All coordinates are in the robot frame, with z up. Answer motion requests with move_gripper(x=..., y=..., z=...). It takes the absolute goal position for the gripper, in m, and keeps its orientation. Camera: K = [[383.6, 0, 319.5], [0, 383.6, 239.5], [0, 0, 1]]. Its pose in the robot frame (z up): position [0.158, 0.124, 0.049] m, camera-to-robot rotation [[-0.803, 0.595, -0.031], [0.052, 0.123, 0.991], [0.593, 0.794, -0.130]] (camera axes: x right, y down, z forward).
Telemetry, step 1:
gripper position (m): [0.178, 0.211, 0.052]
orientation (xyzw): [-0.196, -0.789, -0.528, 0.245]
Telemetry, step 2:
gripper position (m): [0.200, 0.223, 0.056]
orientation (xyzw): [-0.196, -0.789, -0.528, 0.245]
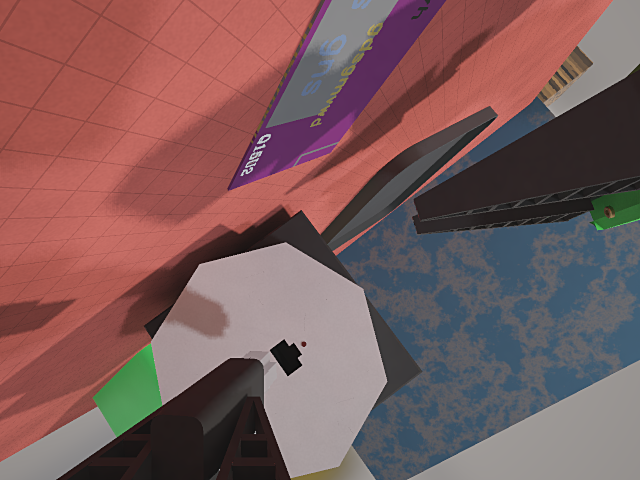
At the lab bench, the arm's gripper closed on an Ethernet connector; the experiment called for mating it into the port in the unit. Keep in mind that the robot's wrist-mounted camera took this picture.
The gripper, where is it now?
[0.200, 0.223, 0.056]

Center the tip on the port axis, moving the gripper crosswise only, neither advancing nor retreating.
move_gripper(x=0.196, y=0.223, z=0.059)

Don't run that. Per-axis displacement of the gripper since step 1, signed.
[0.022, 0.012, 0.004]
